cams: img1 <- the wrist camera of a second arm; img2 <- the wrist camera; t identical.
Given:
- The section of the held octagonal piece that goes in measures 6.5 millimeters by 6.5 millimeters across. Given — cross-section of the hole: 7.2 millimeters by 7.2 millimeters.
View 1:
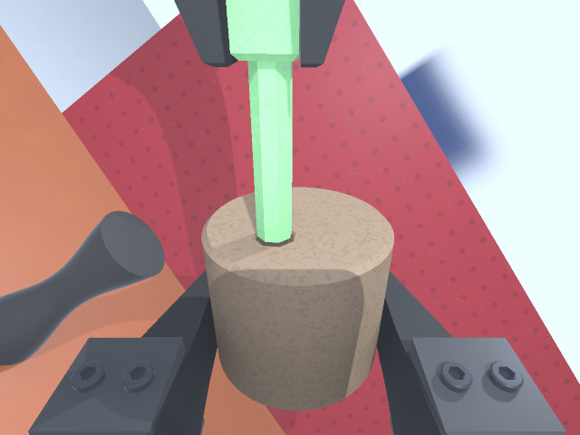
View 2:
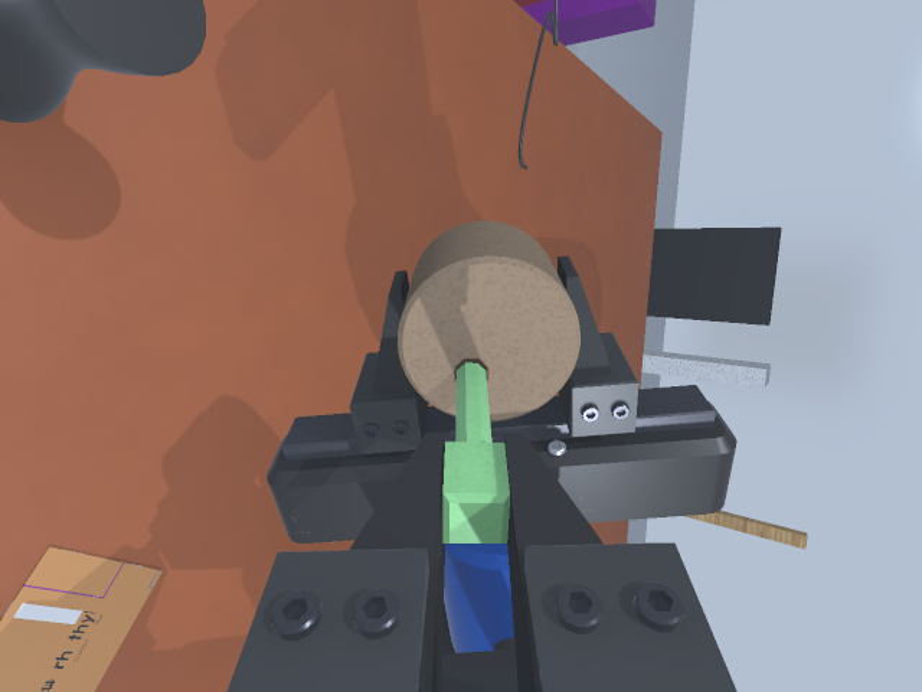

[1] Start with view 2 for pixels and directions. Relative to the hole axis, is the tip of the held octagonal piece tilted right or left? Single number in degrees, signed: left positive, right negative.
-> +0.2
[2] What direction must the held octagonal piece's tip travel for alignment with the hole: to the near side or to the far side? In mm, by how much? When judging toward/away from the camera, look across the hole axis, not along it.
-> Near side, 0.1 mm
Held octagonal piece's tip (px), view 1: (274, 235)
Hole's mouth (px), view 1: (274, 235)
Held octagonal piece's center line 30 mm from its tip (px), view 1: (270, 70)
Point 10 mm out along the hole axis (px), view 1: (273, 189)
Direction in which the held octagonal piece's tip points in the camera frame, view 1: [-0.01, 0.88, 0.47]
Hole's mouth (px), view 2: (471, 374)
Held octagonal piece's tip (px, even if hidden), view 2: (471, 374)
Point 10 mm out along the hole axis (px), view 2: (471, 396)
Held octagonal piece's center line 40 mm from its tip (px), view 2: (475, 495)
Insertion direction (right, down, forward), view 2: [-0.01, -0.44, 0.90]
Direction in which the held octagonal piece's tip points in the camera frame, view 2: [-0.02, -0.44, 0.90]
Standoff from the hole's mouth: 0.2 mm
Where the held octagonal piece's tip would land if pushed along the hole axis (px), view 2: (471, 374)
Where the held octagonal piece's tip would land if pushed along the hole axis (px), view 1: (274, 236)
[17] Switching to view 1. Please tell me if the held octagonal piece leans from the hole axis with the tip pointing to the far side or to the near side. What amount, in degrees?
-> 0.0 degrees
